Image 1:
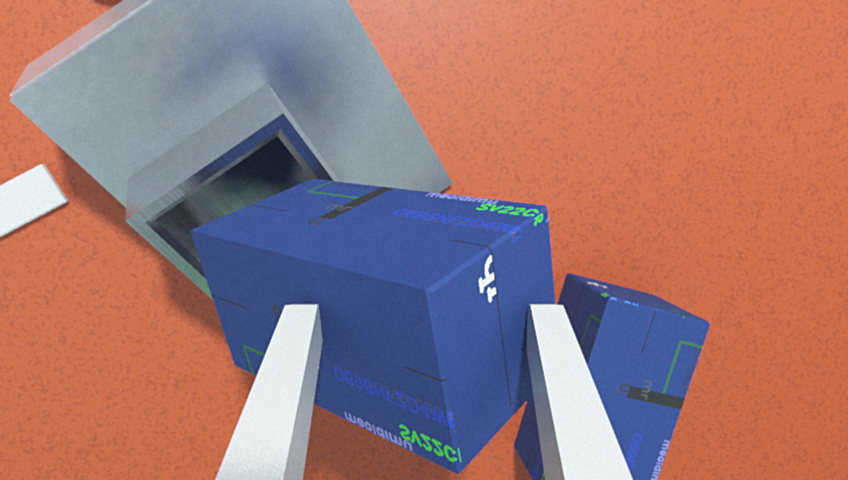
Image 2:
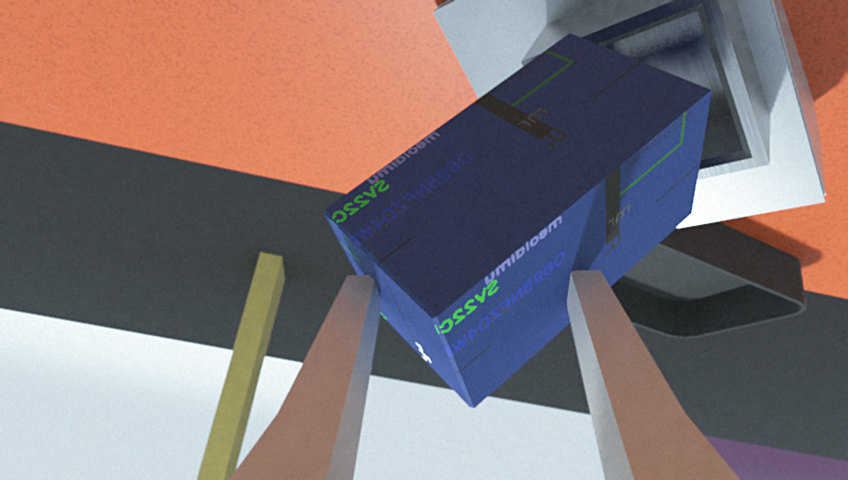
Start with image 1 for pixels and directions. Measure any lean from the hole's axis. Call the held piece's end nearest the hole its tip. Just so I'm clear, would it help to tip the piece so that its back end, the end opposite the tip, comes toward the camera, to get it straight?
No

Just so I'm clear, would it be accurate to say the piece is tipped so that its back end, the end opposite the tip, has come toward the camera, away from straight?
Yes

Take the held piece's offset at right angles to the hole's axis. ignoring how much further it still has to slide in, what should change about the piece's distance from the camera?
make it closer

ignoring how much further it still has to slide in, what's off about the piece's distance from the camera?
it's too far

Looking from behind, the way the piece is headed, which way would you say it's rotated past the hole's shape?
Clockwise.

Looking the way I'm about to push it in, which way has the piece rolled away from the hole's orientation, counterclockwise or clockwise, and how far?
Clockwise, 26°.

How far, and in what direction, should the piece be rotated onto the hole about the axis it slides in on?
26 degrees counterclockwise

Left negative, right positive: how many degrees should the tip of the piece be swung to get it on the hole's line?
30°

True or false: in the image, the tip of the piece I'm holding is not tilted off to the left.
False
